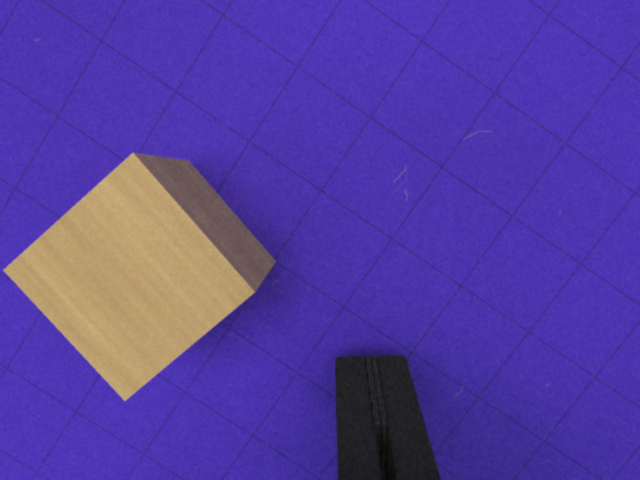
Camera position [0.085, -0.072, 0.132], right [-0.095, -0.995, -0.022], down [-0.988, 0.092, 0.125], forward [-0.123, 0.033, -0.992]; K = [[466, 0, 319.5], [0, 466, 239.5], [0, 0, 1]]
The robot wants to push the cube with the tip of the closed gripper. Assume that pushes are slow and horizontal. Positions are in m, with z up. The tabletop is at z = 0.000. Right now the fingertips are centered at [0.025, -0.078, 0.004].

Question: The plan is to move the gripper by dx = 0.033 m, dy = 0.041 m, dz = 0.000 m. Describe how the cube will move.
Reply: It slides along with almost no turn.
